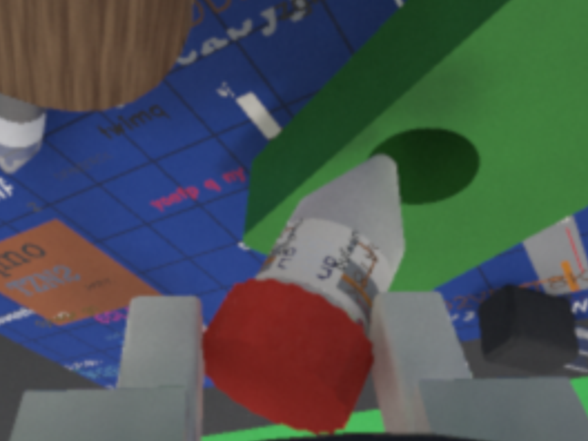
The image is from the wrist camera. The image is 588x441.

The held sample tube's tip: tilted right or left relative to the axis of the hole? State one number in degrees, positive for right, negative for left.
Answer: +20

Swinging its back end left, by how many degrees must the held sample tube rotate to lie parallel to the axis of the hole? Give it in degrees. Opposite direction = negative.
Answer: -20

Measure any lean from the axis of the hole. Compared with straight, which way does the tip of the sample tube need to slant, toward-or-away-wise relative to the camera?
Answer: Toward the camera

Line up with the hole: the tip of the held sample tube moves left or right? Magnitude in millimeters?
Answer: 8.7 mm right

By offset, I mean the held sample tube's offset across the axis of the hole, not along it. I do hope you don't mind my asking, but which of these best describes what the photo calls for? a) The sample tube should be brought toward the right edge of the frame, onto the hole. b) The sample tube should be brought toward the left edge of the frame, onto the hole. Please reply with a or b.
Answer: a

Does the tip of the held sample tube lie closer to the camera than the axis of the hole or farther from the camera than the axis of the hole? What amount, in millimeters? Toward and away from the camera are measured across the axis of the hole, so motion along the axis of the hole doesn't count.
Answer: 12.9 mm closer

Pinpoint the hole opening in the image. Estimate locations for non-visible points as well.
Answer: (421, 169)

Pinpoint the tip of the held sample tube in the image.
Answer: (383, 165)

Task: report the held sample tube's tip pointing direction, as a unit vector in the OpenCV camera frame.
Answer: [0.42, -0.77, 0.49]

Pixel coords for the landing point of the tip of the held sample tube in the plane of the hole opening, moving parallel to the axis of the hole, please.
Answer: (382, 134)

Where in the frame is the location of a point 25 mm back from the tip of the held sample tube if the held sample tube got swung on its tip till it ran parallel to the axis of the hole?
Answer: (384, 257)
